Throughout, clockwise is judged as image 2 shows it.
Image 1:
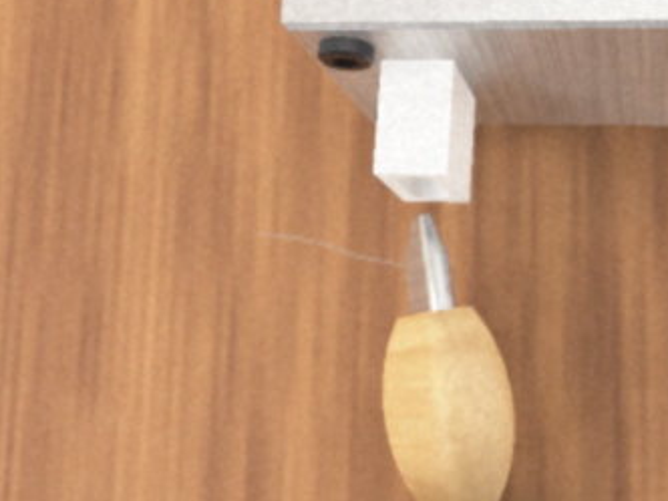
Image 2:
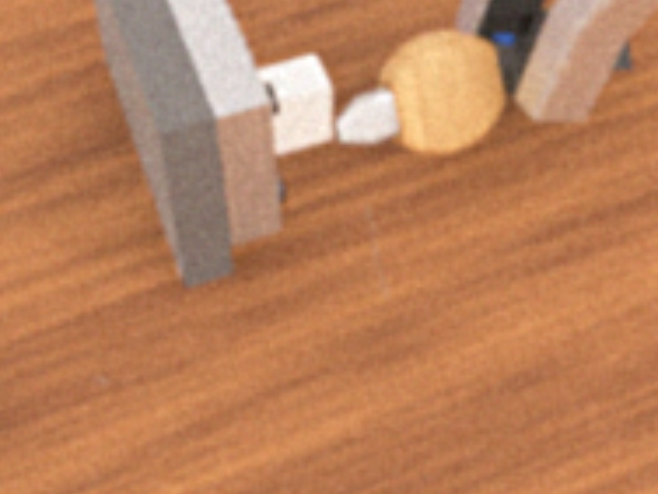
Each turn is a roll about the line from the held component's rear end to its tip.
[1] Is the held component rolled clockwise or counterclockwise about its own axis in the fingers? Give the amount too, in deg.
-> Counterclockwise, 22°

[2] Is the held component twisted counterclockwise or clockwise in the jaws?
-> Counterclockwise
